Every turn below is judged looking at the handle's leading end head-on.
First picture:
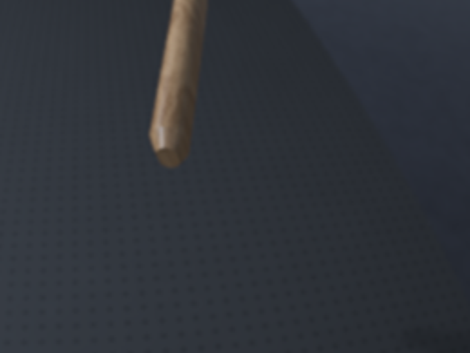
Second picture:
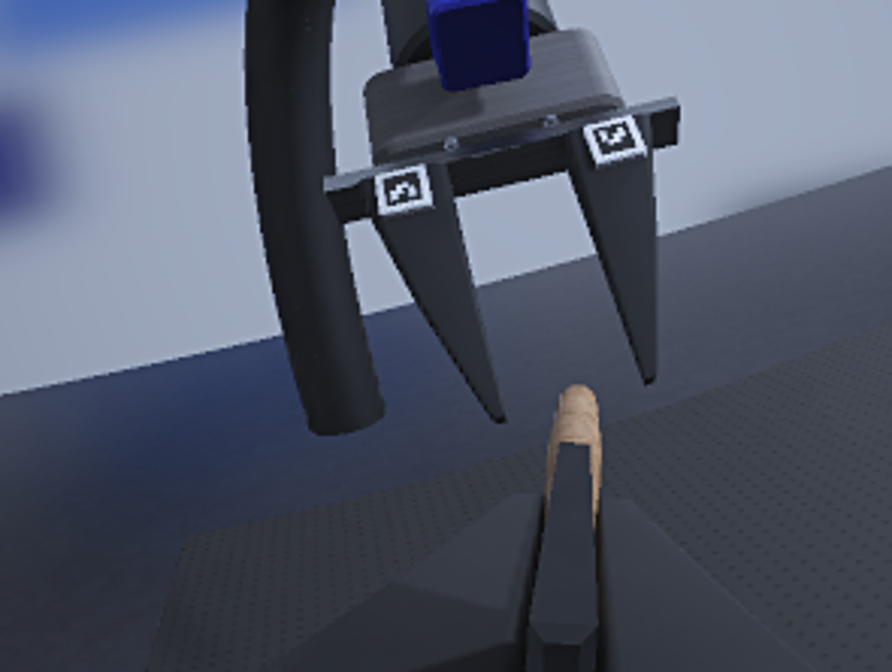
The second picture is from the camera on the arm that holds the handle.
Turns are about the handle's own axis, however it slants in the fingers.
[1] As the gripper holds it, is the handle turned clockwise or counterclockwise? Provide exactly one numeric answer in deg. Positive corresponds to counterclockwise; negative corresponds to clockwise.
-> 0.0
